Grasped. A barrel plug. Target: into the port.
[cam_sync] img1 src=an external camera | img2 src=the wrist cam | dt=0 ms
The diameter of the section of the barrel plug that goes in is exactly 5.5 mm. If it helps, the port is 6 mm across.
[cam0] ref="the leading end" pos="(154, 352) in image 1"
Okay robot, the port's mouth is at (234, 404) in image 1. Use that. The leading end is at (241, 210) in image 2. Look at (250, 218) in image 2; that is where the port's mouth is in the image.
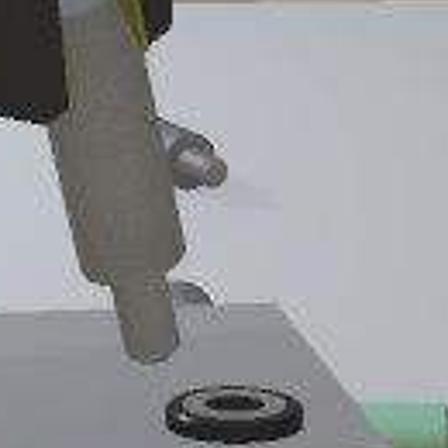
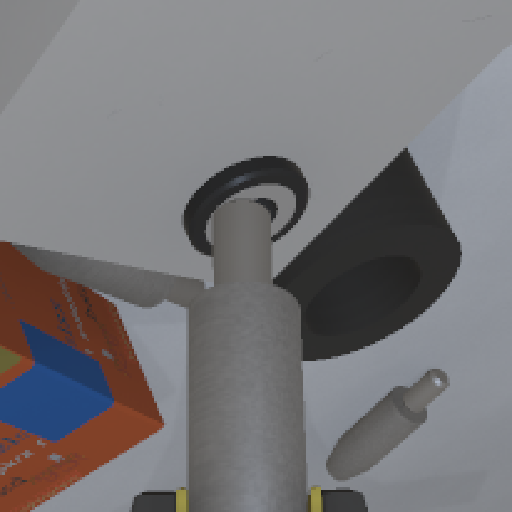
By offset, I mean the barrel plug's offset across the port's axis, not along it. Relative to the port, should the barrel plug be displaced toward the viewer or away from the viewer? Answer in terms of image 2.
Away from the viewer
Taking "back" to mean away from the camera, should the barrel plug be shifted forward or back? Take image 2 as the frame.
back
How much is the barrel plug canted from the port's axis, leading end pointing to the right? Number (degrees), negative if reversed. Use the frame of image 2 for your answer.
20.1
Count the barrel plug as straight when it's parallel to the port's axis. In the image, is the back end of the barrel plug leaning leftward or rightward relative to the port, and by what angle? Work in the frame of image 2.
Leftward, 20.1°
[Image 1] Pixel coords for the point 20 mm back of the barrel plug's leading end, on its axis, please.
(114, 175)
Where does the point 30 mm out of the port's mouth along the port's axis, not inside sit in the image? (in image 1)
(241, 95)
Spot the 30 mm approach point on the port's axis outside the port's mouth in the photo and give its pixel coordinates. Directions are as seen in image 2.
(369, 464)
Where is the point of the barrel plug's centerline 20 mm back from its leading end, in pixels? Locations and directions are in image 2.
(245, 400)
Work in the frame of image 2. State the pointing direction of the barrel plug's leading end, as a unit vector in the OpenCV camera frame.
[-0.02, -0.93, 0.36]
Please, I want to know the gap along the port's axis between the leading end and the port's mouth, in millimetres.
4.3
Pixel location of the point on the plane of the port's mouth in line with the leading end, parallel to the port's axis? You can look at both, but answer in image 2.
(225, 176)
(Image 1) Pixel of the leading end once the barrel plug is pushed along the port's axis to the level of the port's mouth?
(154, 395)
